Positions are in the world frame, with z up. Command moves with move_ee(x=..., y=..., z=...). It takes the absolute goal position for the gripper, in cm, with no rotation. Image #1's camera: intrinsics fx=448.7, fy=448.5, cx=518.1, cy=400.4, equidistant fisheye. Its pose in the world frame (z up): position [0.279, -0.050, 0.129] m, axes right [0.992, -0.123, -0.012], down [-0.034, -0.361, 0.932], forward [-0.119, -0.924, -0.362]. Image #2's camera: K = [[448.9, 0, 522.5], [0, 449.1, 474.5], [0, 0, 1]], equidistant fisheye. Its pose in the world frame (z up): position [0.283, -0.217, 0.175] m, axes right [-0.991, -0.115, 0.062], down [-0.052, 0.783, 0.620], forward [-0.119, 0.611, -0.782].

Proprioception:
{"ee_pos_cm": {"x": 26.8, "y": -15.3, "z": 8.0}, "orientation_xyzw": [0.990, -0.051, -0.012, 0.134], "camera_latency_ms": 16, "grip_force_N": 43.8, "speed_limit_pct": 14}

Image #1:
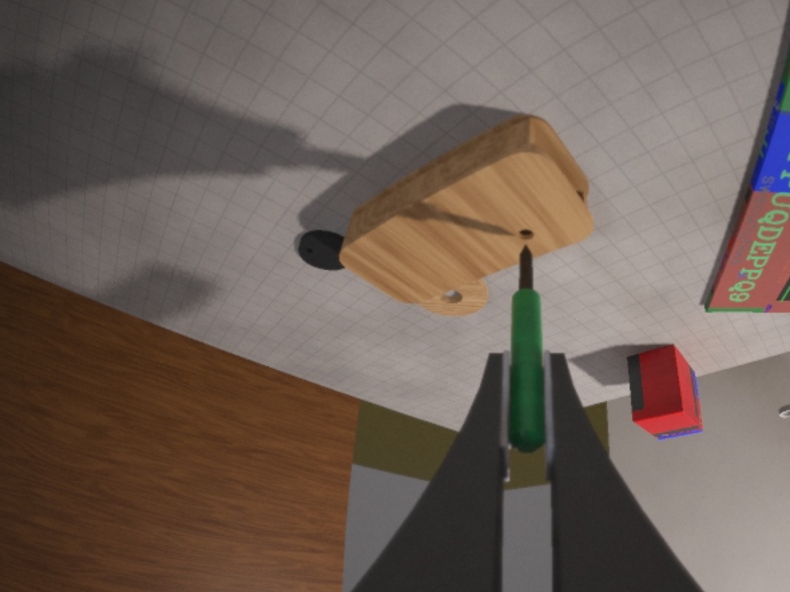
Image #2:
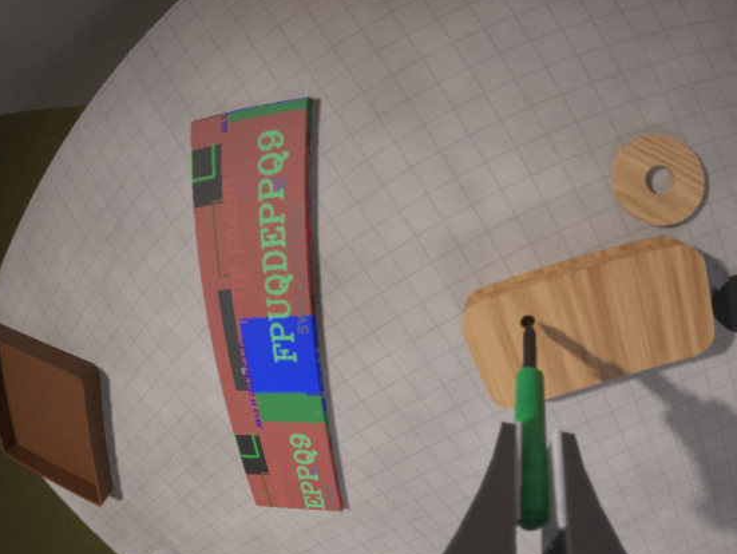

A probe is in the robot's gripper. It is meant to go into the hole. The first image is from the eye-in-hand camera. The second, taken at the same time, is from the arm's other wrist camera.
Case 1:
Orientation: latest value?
[0.990, -0.051, -0.012, 0.134]
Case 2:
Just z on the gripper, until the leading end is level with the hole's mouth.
move_ee(x=26.8, y=-15.3, z=7.6)
